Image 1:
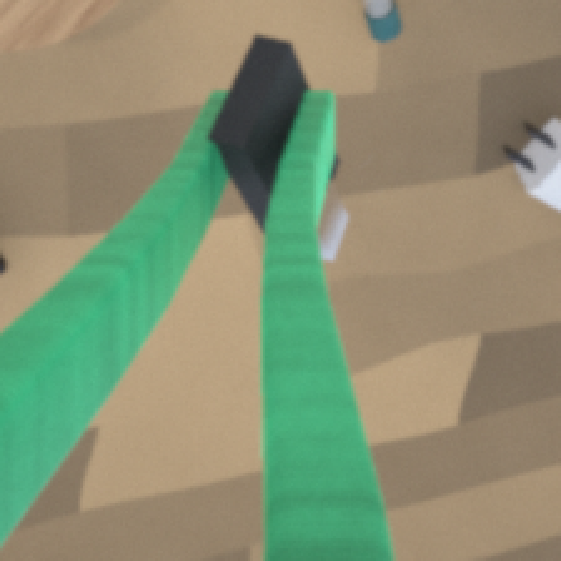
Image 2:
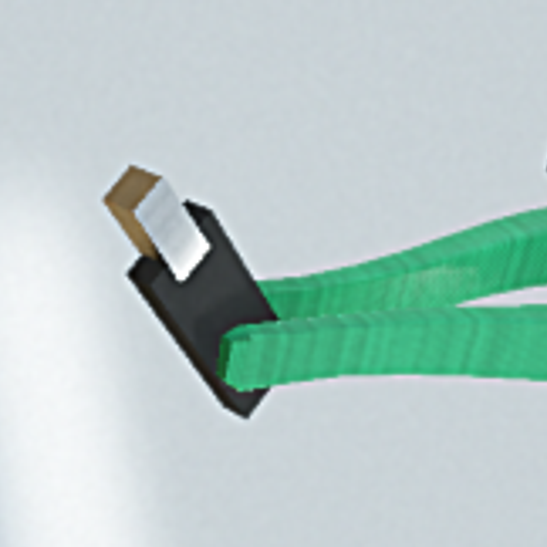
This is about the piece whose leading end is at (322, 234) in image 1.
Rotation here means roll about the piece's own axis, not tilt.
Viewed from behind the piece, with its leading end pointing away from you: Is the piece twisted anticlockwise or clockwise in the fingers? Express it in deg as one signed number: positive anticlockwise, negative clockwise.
-17
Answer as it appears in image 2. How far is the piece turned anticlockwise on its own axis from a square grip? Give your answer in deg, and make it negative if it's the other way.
17
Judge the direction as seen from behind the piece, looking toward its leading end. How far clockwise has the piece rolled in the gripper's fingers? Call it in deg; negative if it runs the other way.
17
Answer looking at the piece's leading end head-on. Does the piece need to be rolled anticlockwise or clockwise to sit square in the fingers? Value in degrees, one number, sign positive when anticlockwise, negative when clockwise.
-17
